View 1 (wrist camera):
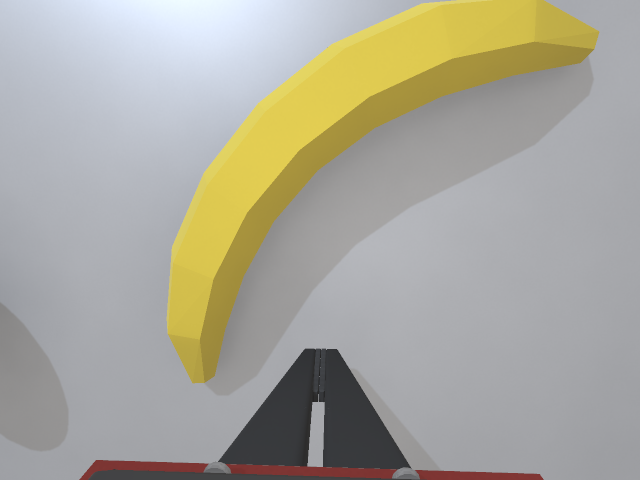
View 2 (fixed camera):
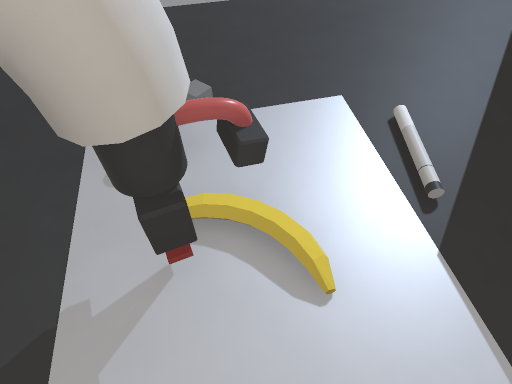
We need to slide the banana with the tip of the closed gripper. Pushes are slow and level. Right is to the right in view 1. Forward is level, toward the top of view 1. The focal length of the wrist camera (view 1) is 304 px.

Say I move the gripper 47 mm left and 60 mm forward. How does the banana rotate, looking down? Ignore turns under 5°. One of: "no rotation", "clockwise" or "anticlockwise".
clockwise

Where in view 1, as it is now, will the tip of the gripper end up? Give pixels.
(186, 193)
